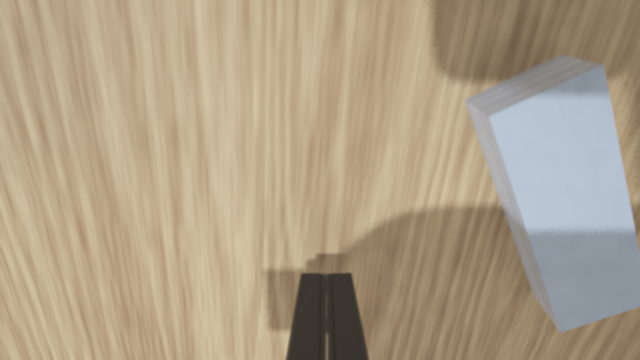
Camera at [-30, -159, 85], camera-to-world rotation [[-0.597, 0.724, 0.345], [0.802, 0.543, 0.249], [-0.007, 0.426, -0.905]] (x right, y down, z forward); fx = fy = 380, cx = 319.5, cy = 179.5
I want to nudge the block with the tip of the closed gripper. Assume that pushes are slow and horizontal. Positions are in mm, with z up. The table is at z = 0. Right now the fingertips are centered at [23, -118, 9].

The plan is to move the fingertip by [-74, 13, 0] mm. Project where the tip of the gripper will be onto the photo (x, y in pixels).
[603, 87]

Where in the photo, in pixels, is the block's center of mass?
[560, 205]

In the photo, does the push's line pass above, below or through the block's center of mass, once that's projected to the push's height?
Above it

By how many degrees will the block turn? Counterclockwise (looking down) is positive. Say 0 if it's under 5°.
-41
